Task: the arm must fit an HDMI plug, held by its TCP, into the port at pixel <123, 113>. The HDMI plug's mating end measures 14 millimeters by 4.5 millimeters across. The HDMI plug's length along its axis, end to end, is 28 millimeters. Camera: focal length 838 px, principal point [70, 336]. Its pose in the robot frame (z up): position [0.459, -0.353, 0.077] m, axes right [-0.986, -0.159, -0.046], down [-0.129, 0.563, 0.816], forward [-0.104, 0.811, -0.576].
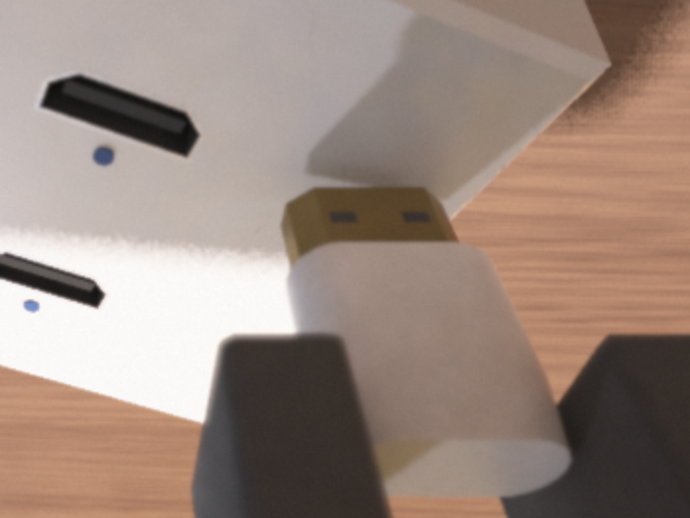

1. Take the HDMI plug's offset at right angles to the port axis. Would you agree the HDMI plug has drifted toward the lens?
No
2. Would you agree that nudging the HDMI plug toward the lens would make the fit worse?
No
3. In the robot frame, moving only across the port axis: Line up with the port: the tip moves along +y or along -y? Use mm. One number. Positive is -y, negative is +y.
3
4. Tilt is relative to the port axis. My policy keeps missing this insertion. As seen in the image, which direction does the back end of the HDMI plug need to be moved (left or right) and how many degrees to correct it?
Left, 7 degrees
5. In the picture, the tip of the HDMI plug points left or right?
left
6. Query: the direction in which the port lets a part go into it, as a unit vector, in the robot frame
[-0.08, 0.01, -1.00]
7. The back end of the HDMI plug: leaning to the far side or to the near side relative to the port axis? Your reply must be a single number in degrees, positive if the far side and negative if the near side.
-4
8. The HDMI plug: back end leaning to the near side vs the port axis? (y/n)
yes
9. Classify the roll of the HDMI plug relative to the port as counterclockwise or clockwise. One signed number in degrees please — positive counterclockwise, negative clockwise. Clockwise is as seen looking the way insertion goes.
19
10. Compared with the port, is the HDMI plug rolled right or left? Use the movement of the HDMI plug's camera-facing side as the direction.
left
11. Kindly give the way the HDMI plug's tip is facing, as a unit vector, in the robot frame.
[0.02, 0.12, -0.99]
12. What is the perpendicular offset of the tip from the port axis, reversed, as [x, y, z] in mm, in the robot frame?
[22.8, -2.9, -1.9]
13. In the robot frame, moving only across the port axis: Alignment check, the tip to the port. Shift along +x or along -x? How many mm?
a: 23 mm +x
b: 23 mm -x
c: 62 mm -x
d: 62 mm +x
a
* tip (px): [361, 205]
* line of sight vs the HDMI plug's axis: 43°
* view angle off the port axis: 38°
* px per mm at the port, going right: 11.3
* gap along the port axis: 2 mm
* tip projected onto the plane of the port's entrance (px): [360, 190]
